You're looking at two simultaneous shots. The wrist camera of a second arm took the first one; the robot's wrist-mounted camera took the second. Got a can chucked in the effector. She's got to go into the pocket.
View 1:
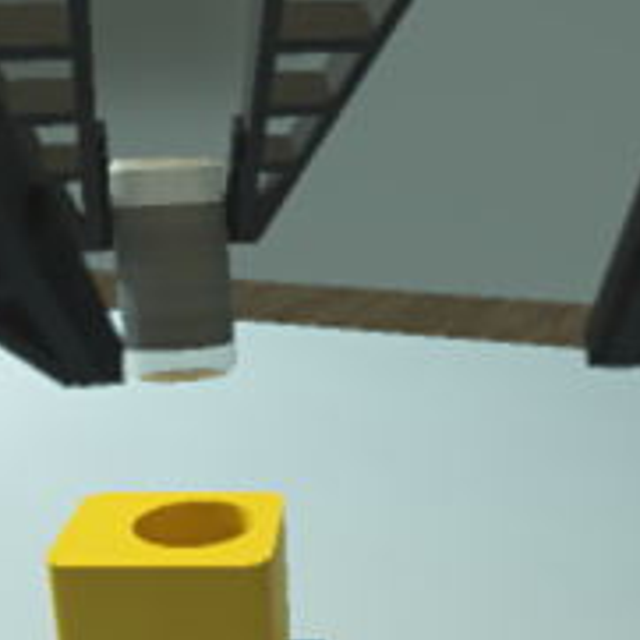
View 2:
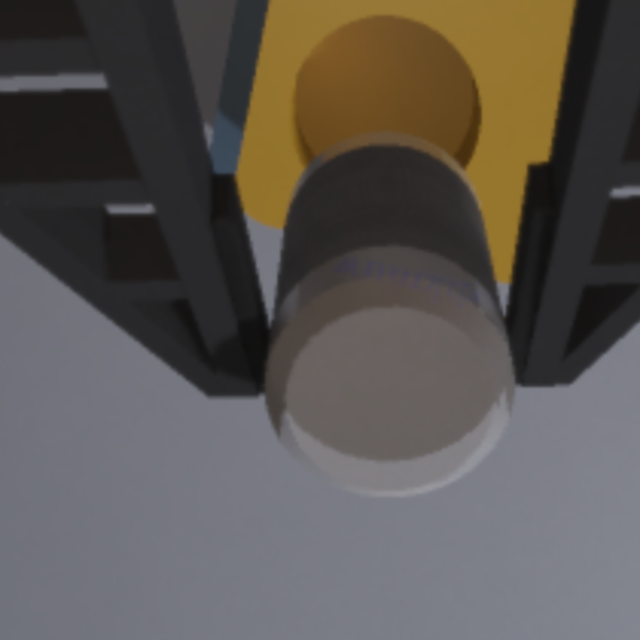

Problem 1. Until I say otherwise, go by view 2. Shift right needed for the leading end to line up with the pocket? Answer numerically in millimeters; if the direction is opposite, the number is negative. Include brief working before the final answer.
Leading end at (383, 223), pocket at (385, 118)
Gap along the axis ≈ 30.7 mm
Pushed straight in, it lands at (382, 169)
Its miss has a component of 3.5 px left
Scale that way ≈ 7.26 px/mm
Offset = 3.5 / 7.26 = 0.5 mm
So: 0.5
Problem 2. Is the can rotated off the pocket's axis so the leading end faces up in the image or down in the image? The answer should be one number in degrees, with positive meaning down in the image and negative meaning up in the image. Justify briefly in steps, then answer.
Leading end at (383, 223)
30 mm back along its center line: (387, 336)
If it were straight, that would be at (386, 298)
The difference has a component of 39.1 px down in the image
At about 9.8 px/mm, that's 39.1 / 9.8 = 4.0 mm
Its tail end leans asin(4.0 / 30) = 8° that way, so its leading end points up in the image
So: -8
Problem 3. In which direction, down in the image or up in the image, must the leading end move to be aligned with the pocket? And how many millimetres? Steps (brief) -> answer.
Leading end at (383, 223), pocket at (385, 118)
Gap along the axis ≈ 30.7 mm
Pushed straight in, it lands at (382, 169)
Its miss has a component of 51.1 px down in the image
Scale that way ≈ 7.44 px/mm
Offset = 51.1 / 7.44 = 6.9 mm
So: 6.9 mm up
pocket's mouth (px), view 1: (193, 523)
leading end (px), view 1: (182, 375)
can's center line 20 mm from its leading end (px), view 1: (174, 278)
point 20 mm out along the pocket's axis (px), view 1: (187, 434)
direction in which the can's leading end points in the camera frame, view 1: [0.05, 0.96, 0.26]
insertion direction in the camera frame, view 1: [0.02, 0.92, 0.38]
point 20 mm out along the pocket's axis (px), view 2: (386, 146)
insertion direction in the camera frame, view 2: [-0.02, -0.45, 0.89]
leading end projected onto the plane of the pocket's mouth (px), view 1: (193, 510)
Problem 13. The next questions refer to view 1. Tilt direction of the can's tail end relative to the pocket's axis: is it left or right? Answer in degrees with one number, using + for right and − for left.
-1
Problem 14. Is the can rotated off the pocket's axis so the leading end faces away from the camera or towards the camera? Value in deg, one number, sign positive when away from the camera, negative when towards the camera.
-8
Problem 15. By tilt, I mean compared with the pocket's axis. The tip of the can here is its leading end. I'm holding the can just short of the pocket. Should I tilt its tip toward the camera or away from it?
Away from the camera.
